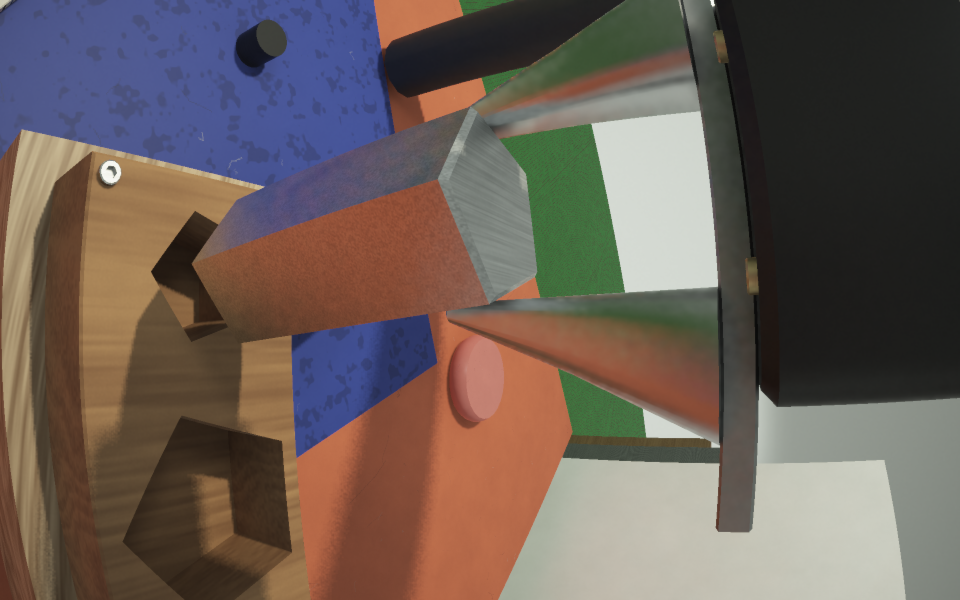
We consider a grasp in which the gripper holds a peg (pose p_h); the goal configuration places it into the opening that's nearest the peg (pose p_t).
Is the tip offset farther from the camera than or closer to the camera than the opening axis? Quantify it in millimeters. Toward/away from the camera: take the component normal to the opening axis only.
closer, 1.5 mm
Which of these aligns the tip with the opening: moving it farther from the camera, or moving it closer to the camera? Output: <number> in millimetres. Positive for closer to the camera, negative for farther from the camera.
-1.5
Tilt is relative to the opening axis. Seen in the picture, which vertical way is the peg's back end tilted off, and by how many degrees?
Up, 5°
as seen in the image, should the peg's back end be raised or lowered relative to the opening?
it should be lowered.
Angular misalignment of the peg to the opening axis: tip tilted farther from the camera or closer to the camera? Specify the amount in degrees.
closer, 1°
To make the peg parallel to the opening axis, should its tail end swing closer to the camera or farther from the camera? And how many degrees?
closer, 1°
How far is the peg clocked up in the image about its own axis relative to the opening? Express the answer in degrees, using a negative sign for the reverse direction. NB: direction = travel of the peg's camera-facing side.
1
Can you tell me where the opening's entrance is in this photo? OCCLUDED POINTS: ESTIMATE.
(209, 277)
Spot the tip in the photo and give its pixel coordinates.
(251, 273)
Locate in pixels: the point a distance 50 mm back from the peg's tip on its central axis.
(401, 230)
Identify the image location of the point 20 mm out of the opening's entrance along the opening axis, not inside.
(247, 270)
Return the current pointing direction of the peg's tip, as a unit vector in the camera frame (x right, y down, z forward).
[-0.88, 0.13, 0.46]
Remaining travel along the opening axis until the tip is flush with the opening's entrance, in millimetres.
23.5 mm
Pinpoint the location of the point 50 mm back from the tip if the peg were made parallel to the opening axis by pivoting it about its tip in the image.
(401, 251)
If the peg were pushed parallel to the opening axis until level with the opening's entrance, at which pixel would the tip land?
(205, 280)
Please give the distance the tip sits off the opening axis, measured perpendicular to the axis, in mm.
1.7 mm
